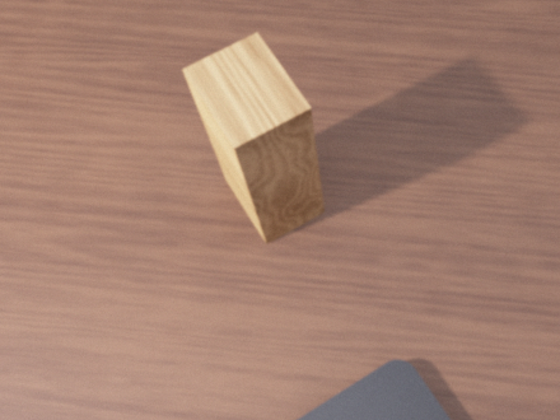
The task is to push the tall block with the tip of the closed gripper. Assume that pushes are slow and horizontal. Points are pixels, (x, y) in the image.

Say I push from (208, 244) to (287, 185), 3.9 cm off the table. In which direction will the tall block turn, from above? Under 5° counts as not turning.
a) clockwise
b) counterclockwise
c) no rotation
b
